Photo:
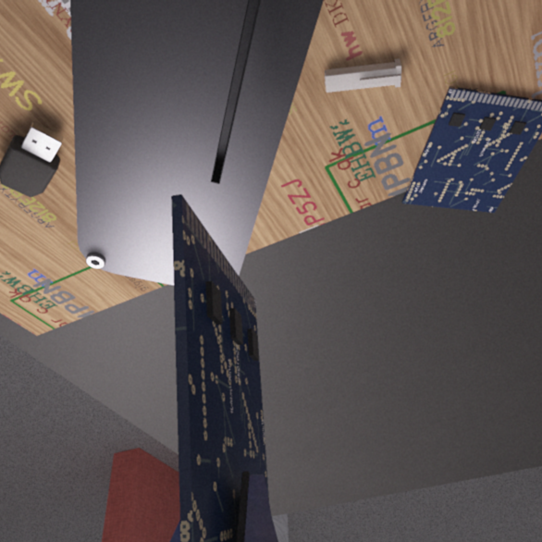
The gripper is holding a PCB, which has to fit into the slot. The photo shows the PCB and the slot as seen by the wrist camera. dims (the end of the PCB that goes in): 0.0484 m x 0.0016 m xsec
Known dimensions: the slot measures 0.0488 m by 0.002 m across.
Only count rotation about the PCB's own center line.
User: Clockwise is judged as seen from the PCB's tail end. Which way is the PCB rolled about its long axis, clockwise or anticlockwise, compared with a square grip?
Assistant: Anticlockwise

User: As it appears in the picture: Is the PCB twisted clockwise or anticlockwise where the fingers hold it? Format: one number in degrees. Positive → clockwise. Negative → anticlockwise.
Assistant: -7

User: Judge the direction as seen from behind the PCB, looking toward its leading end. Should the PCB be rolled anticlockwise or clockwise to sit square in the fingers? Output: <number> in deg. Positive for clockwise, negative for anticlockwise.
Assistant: 7

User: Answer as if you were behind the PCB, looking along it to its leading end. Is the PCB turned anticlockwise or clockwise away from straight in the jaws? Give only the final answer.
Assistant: Anticlockwise
